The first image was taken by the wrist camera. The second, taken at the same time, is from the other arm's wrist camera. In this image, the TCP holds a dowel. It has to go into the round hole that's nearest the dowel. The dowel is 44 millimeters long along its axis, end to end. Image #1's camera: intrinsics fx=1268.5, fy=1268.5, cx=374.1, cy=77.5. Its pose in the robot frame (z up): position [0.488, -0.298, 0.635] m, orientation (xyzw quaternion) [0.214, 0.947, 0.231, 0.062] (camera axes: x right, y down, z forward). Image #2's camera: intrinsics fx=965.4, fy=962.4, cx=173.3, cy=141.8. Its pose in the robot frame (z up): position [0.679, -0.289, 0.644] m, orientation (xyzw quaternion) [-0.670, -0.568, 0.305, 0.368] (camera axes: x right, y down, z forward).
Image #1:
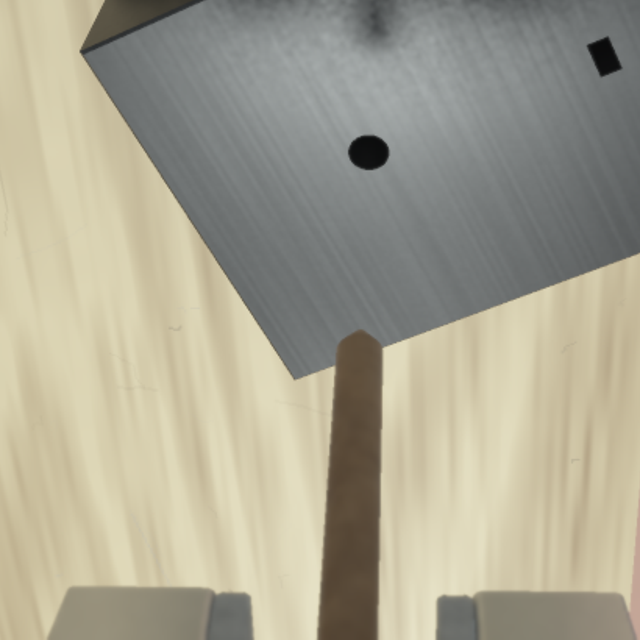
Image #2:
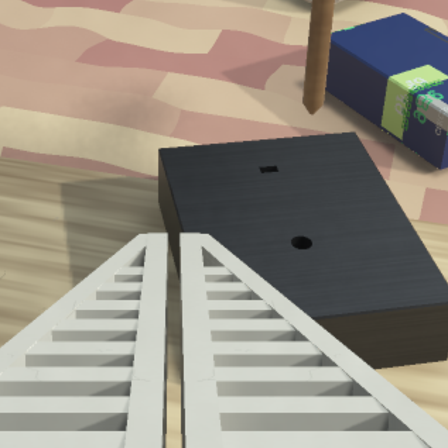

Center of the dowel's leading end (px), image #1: [360, 334]
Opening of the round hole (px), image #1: [368, 152]
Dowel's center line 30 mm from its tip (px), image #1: [348, 612]
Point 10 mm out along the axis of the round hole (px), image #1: [366, 201]
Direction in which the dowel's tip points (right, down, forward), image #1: [0.02, -0.46, 0.89]
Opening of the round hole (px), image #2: [301, 242]
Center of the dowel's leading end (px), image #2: [311, 113]
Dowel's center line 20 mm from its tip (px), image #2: [321, 22]
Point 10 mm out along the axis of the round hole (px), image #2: [305, 205]
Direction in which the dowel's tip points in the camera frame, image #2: [-0.01, 0.84, 0.54]
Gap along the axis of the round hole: 33 mm
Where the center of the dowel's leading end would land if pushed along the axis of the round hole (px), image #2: [298, 242]
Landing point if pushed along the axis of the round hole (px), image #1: [368, 147]
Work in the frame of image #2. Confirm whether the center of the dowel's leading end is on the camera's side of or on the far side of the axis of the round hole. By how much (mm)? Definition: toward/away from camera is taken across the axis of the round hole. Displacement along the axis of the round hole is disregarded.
0 mm
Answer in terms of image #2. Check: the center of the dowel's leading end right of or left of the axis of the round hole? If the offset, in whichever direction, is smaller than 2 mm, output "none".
none
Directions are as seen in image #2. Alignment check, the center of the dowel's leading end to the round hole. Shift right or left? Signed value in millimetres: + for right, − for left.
1
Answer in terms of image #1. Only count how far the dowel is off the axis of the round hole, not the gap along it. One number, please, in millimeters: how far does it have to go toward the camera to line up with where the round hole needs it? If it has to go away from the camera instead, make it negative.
-1 mm
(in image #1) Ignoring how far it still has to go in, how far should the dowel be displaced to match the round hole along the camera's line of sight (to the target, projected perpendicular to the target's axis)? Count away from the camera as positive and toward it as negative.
+1 mm
